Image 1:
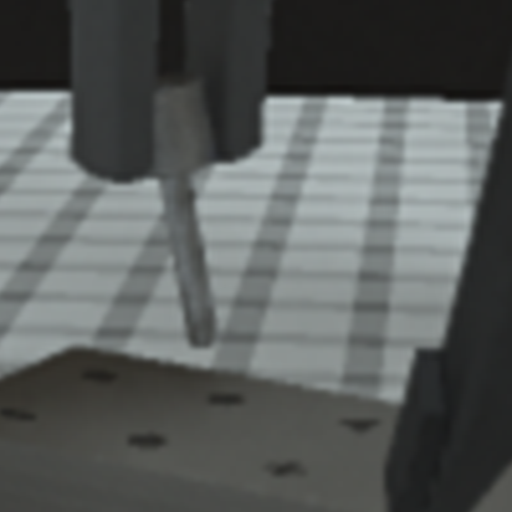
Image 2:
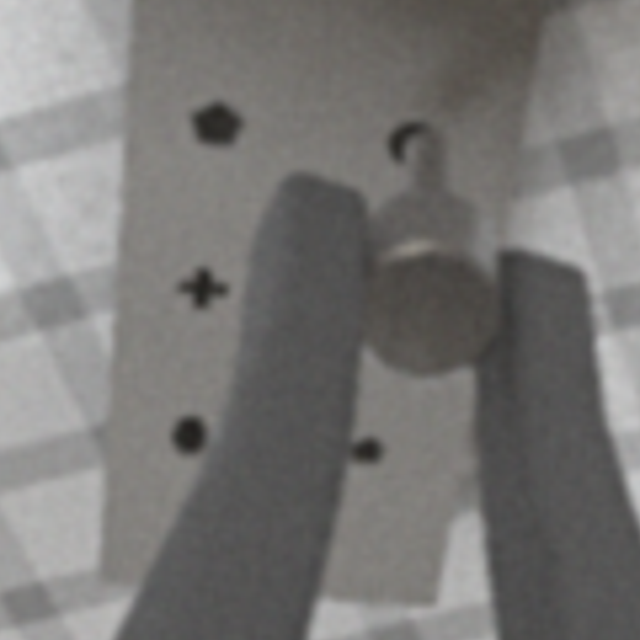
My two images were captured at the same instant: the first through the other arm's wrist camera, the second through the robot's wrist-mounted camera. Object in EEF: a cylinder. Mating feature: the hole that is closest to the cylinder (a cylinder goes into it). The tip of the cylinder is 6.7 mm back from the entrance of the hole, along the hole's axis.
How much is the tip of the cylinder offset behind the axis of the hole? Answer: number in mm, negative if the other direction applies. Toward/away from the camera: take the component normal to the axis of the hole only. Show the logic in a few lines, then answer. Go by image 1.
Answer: Image 1: tip at [205, 344], hole at [225, 399]
Image 2: tip at [428, 149], hole at [413, 144]
Let g be the gap along the axis, d the offset away from image 1's camera, and s the offset to the right in image 1
s ≈ -2.7 mm
In image 1 it looks 7.2 mm out along the axis: 0.95 g + 0.31 d = 7.2
In image 2 it looks 1.4 mm across the axis (right is positive): 0.93 d + 0.36 s = 1.4
Solving: g = 6.7 mm, d = 2.6 mm
Final answer: 2.6
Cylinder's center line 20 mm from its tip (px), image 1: [177, 196]
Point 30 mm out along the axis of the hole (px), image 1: [226, 174]
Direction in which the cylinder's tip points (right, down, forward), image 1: [0.19, 0.94, 0.28]
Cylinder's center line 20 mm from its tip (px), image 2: [426, 235]
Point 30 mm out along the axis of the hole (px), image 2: [421, 329]
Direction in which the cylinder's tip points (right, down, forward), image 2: [0.01, -0.31, 0.95]
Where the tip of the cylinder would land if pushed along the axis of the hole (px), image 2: [426, 114]
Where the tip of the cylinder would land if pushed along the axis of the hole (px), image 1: [204, 393]
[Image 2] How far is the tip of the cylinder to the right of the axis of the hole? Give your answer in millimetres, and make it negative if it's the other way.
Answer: 1.4
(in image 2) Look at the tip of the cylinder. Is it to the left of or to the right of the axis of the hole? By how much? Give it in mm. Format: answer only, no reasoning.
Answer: 1.4 mm right
